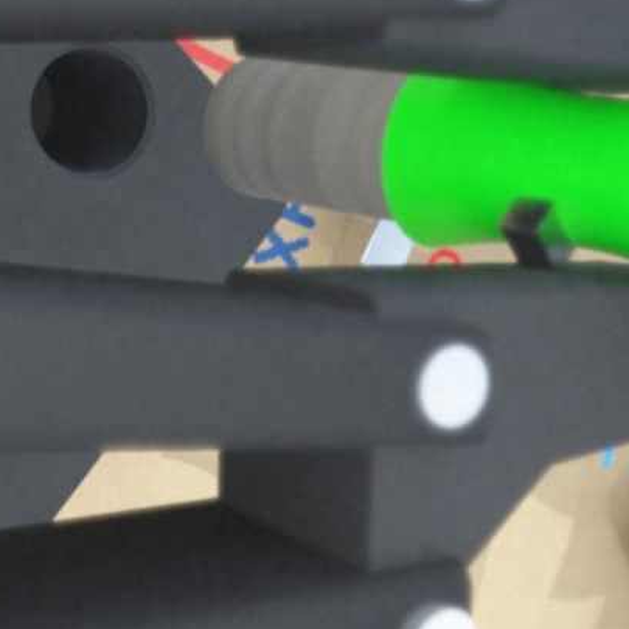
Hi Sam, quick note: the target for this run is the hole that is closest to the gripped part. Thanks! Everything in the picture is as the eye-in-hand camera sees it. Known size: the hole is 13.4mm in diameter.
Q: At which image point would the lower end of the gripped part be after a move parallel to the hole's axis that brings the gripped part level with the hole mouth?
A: (94, 112)
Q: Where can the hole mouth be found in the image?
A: (94, 111)
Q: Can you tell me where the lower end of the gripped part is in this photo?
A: (254, 124)
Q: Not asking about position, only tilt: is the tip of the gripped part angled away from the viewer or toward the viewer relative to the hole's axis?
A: toward
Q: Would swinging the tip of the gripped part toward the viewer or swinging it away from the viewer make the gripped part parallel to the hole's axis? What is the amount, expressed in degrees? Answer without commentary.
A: 9° away
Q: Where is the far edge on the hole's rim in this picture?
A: (150, 116)
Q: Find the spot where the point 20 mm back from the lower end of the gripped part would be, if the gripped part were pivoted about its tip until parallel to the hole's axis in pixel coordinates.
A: (403, 136)
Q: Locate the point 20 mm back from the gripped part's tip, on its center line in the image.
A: (428, 149)
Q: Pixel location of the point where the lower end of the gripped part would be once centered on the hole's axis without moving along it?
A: (254, 123)
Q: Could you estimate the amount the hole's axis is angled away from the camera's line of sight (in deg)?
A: 29
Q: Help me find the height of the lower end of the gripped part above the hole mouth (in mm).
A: 28.4
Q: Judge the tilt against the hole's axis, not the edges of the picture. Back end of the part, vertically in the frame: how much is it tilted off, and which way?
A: 3°, down
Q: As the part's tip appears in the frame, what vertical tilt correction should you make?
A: Tip tilted down
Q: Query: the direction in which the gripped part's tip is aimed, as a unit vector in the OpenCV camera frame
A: [-0.85, -0.13, 0.51]
